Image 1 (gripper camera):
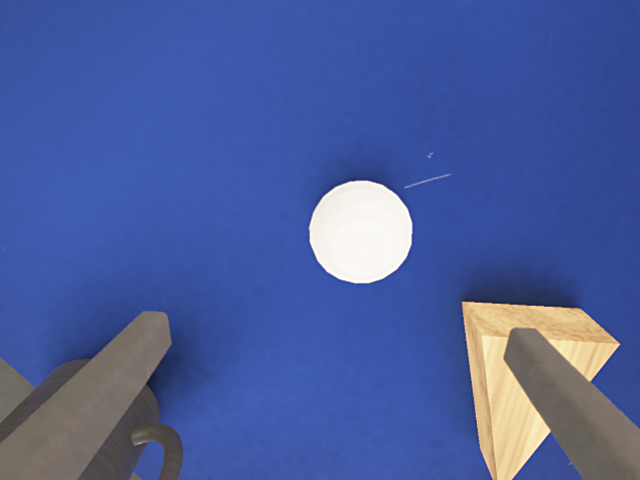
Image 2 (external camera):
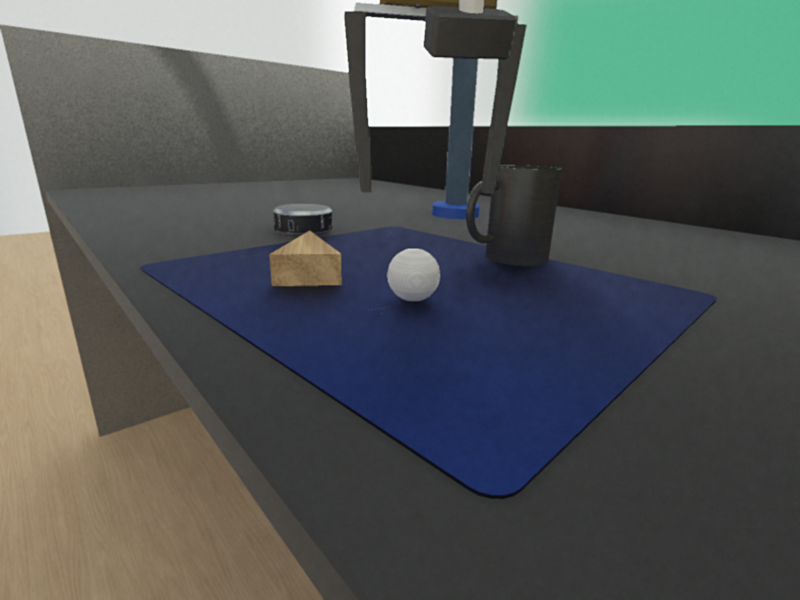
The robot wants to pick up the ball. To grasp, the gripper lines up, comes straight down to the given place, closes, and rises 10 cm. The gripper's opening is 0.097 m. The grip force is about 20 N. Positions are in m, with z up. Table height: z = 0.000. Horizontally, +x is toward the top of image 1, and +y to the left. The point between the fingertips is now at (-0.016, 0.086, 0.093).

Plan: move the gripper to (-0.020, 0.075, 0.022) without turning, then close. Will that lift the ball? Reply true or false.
true

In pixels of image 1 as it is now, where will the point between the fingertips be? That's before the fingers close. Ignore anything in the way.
(358, 252)
